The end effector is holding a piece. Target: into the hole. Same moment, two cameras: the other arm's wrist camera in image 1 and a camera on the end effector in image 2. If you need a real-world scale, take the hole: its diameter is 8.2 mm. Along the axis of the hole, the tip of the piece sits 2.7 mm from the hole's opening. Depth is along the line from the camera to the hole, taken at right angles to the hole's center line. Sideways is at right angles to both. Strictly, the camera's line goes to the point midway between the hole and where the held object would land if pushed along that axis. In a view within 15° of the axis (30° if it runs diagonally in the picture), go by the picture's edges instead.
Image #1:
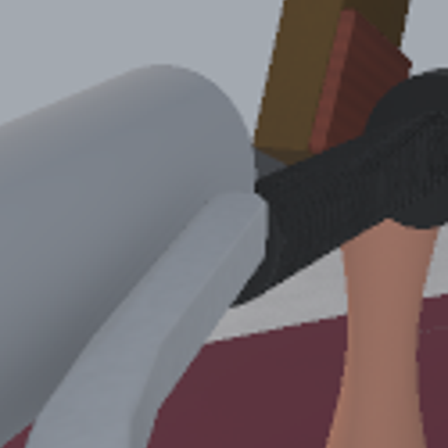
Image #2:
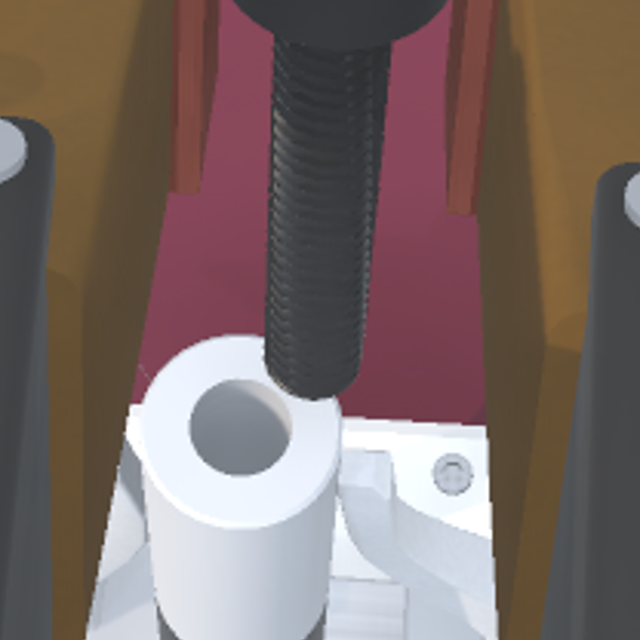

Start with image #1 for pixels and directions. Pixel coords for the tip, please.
(230, 249)

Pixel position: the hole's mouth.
(155, 181)

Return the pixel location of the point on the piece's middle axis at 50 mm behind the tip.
(431, 147)

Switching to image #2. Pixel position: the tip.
(312, 359)

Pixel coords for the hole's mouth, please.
(240, 426)

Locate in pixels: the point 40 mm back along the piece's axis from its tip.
(332, 40)

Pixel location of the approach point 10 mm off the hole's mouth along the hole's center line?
(240, 374)

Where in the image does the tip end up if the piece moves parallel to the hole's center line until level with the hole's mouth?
(311, 373)

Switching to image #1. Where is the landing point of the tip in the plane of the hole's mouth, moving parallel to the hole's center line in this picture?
(213, 263)

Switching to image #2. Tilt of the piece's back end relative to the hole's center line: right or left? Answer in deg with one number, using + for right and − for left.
0

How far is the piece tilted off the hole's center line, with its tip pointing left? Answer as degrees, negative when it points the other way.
0

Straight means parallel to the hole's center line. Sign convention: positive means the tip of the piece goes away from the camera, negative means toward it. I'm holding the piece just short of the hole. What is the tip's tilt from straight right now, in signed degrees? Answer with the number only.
-7

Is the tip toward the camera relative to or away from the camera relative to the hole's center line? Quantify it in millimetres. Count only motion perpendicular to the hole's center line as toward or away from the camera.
Away, 4.8 mm

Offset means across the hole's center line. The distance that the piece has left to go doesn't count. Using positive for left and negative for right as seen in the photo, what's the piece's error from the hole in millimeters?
-5.6 mm
